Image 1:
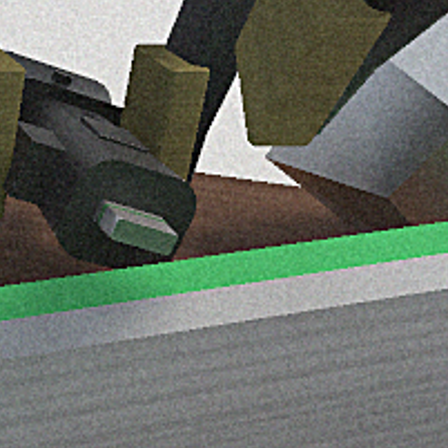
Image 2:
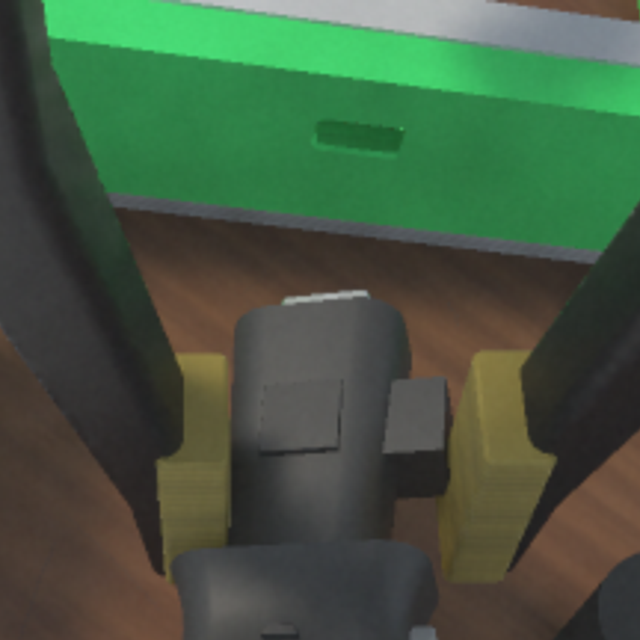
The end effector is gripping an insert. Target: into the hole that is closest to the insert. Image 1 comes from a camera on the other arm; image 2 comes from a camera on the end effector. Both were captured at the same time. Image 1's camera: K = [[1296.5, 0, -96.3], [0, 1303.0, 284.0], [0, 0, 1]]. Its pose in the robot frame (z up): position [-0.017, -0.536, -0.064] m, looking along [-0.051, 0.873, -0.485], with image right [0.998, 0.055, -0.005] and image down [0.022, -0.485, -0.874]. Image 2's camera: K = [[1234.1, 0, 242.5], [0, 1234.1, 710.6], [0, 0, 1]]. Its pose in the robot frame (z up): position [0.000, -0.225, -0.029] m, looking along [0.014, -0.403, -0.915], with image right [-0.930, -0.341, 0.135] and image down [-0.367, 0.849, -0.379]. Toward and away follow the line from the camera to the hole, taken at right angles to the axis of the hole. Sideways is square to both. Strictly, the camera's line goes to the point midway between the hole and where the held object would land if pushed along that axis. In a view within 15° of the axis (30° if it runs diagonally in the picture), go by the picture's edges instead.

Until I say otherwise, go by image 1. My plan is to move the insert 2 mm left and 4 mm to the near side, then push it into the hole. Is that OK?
No. Swing the insert's tail end 3.7° to the near side, pivoting on its tip. Twist it 22.3° clockwise, as seen from its tail end. Then make that move, and push it straight in.
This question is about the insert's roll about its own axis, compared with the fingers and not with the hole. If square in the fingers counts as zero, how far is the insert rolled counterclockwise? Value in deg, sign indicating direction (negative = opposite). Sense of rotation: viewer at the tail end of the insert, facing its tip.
15.6
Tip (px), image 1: (144, 237)
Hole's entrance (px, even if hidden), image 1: (202, 318)
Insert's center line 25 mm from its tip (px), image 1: (93, 179)
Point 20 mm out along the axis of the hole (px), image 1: (143, 256)
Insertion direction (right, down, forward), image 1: [0.27, 0.47, -0.84]
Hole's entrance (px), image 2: (359, 139)
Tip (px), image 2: (327, 303)
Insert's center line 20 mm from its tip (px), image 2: (317, 426)
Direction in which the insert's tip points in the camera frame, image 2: [0.09, -0.93, 0.36]
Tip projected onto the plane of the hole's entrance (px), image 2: (326, 145)
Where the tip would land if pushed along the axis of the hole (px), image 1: (229, 324)
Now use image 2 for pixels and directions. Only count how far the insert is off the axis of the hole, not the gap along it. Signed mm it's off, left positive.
5 mm
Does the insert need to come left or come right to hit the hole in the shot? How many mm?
Right, 5 mm
